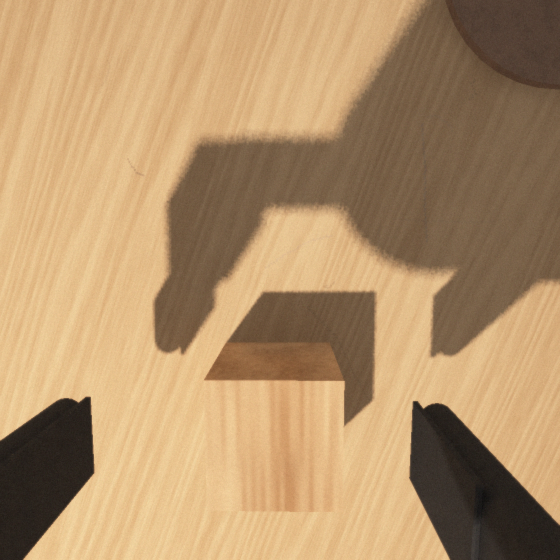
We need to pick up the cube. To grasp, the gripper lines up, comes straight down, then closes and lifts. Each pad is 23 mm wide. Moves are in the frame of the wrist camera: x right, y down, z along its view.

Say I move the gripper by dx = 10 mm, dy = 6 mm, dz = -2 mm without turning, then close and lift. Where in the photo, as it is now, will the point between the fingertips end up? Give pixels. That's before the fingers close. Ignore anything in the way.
[286, 459]

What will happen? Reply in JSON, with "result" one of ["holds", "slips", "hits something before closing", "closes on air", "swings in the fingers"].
{"result": "closes on air"}

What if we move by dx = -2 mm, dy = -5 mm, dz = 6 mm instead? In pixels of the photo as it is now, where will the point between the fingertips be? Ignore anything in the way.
[246, 411]

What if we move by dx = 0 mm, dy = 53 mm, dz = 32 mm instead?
[257, 545]

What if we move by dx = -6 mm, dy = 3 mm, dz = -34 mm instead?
[209, 519]

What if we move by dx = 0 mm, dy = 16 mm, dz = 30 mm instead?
[256, 448]

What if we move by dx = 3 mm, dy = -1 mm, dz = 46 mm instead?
[266, 389]
